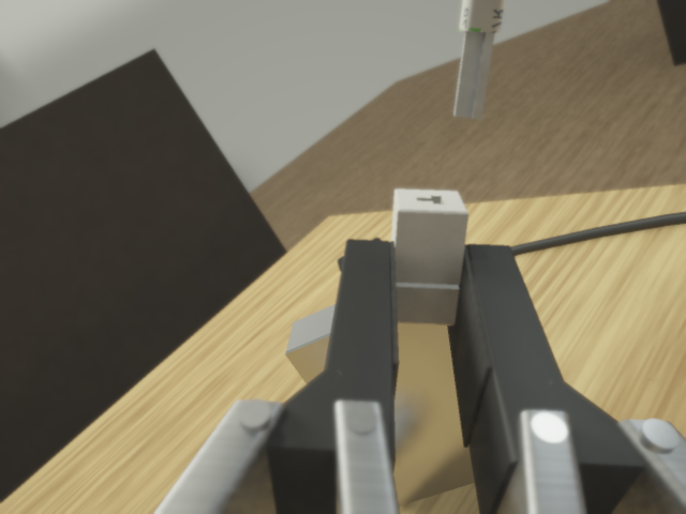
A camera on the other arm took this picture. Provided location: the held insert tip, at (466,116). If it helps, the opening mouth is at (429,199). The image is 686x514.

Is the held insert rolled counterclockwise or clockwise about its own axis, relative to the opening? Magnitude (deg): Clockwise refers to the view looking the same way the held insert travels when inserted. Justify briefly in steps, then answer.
Across its tip, its midline runs from (454,115) to (479,117)
Matched to the opening, that would run from (454,115) to (479,117)
So it's rolled about 0°
So: 0°

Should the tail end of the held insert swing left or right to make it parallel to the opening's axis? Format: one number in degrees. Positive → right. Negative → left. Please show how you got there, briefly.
Tip at (466,116)
10 mm back along its center line: (474,61)
If it were straight, that would be at (473,61)
The difference has a component of 1.4 px right
At about 5.51 px/mm, that's 1.4 / 5.51 = 0.3 mm
Its tail end leans asin(0.3 / 10) = 2° that way, so its tip points left
So: -2

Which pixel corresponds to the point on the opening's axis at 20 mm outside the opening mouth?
(439,100)

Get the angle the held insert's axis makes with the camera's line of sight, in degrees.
82

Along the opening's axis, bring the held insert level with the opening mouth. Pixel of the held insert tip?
(456,201)
